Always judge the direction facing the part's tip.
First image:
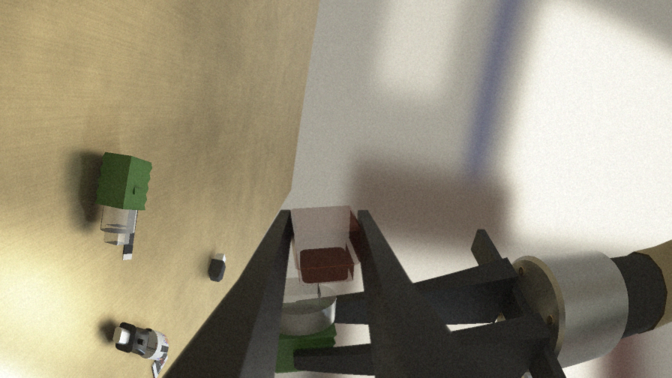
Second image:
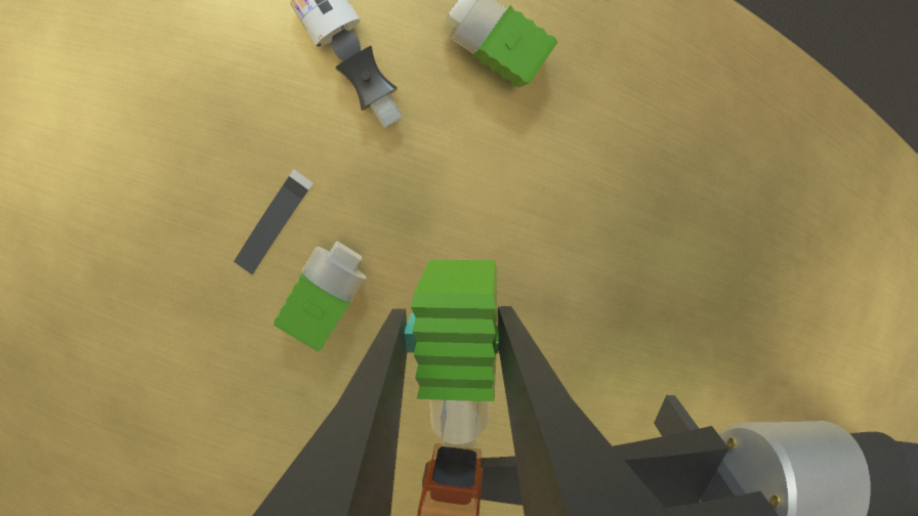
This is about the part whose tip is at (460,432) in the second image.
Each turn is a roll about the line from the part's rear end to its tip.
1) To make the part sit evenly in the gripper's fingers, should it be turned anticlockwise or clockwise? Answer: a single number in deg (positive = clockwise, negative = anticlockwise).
6
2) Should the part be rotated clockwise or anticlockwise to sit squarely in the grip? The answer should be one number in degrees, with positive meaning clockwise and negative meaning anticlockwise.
6
